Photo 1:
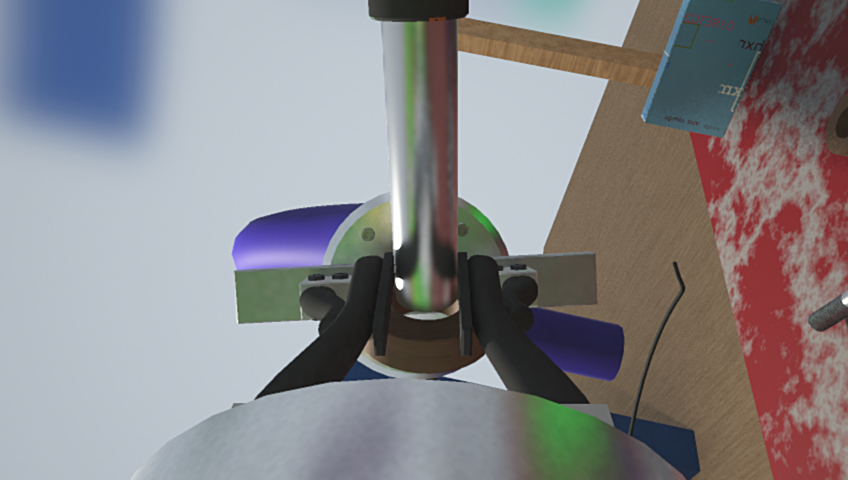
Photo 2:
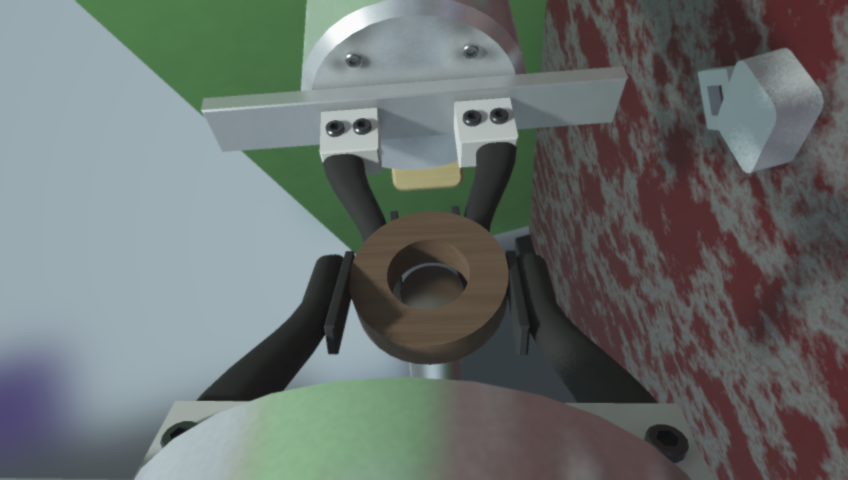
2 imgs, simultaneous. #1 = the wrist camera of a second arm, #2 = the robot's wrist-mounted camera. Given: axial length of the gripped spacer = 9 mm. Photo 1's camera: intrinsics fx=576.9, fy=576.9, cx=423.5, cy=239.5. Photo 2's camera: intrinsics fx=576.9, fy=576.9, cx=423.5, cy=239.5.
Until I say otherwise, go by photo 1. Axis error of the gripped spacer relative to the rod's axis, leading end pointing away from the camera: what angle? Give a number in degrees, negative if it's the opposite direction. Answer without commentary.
0

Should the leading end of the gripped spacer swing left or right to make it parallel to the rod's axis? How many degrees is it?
3 degrees left

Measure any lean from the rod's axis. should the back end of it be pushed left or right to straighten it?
right

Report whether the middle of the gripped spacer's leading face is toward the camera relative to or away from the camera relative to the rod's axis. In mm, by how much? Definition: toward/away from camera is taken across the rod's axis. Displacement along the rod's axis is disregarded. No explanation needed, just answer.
2.8 mm away

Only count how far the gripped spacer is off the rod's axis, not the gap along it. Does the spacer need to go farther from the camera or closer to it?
Closer to the camera, by 2.8 mm.
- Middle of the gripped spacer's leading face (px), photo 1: (426, 299)
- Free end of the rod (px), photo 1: (427, 295)
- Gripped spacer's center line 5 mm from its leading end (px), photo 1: (425, 316)
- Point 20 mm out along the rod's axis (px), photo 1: (428, 361)
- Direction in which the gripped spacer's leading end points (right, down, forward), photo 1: [0.03, -0.90, -0.44]
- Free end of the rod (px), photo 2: (431, 291)
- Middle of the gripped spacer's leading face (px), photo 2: (431, 295)
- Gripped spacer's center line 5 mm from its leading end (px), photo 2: (429, 283)
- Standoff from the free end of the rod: 2.9 mm
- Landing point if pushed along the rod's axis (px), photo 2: (431, 301)
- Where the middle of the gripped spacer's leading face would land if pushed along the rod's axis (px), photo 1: (426, 289)

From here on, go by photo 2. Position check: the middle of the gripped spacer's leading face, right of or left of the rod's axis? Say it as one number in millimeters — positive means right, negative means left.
-0.2

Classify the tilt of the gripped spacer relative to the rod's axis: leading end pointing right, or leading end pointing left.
Right
